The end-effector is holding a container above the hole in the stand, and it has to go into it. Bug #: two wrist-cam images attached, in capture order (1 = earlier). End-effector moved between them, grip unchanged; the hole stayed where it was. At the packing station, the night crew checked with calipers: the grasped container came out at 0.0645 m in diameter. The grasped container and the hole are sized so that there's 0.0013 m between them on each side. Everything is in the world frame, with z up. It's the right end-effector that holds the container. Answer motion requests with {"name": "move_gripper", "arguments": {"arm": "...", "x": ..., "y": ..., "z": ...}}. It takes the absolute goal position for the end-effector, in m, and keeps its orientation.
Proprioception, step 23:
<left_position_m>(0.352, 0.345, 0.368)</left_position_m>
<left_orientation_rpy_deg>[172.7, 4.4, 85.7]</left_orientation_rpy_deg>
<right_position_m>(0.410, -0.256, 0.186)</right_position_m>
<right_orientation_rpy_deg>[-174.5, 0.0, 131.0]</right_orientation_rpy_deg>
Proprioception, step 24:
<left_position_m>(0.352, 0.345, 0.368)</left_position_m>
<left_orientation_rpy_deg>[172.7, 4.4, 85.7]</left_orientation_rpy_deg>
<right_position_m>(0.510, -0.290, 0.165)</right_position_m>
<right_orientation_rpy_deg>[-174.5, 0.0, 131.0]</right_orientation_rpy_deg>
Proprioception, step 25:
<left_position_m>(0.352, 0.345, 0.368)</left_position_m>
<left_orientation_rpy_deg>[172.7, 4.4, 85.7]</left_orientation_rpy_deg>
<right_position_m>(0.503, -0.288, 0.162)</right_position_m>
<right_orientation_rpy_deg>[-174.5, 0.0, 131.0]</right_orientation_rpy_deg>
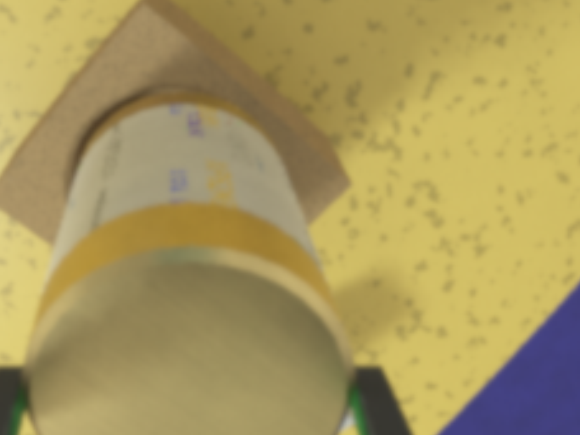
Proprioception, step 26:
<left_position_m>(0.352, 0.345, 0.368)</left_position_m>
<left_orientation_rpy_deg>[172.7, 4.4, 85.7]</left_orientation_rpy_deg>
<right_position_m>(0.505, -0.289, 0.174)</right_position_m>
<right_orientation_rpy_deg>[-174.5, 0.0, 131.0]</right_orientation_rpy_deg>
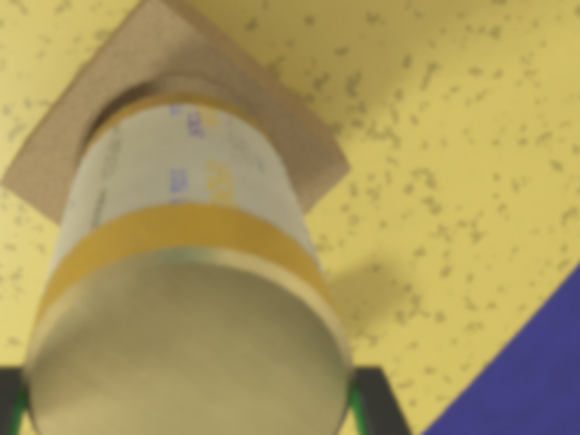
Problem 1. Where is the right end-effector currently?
(0.505, -0.289, 0.174)

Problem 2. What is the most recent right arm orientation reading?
[-174.5, 0.0, 131.0]

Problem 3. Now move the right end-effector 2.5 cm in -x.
{"name": "move_gripper", "arguments": {"arm": "right", "x": 0.480, "y": -0.289, "z": 0.174}}
